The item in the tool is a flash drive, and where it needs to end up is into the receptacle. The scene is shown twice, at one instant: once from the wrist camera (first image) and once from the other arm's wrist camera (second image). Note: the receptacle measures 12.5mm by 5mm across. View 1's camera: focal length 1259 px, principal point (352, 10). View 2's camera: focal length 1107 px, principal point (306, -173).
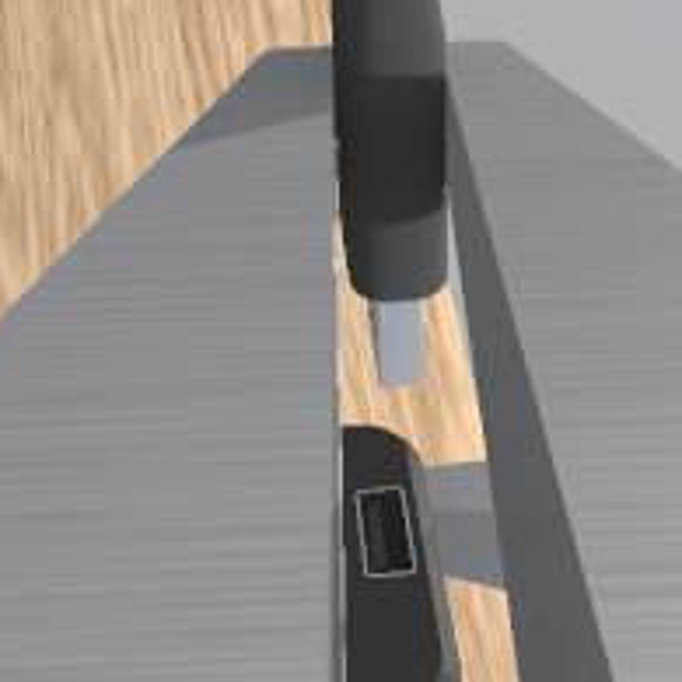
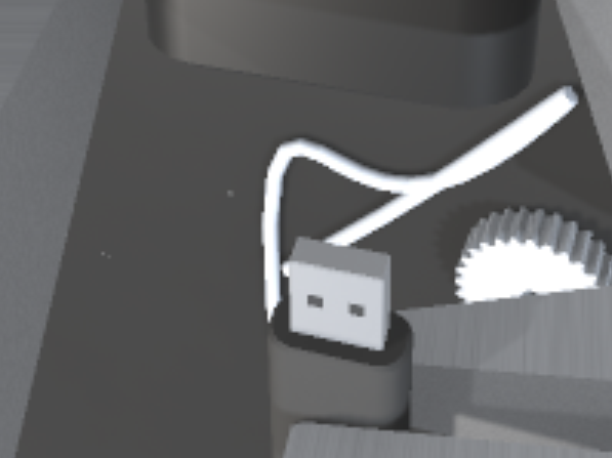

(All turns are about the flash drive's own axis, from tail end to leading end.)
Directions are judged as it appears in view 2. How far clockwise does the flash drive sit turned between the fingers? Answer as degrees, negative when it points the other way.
4
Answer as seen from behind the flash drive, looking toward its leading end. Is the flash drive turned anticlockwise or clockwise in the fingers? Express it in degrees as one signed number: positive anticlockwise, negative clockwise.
4
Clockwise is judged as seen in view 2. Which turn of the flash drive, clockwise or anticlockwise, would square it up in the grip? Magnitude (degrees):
4° anticlockwise
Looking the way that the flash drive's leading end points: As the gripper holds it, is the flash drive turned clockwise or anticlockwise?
anticlockwise
